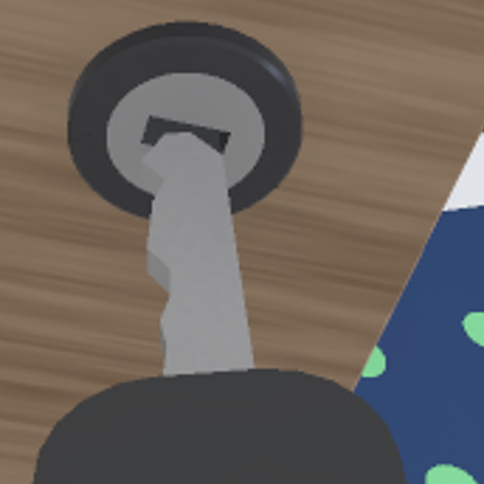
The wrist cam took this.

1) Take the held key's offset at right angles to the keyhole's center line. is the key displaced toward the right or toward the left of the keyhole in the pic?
toward the left
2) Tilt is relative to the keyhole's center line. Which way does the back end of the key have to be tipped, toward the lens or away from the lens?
Toward the lens
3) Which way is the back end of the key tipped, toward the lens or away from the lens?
Away from the lens
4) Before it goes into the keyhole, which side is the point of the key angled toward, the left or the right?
It's angled toward the left.
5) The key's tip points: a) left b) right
a
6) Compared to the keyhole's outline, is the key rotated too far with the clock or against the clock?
against
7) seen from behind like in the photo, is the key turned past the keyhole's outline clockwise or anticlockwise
anticlockwise
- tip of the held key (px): (177, 145)
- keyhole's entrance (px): (185, 137)
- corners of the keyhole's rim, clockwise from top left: (149, 115), (231, 132), (221, 159), (140, 143)
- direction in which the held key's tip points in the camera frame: [-0.10, -0.65, 0.75]
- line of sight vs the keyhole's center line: 37.3 degrees
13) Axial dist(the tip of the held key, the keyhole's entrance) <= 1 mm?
yes
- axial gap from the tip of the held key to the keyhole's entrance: 0 mm
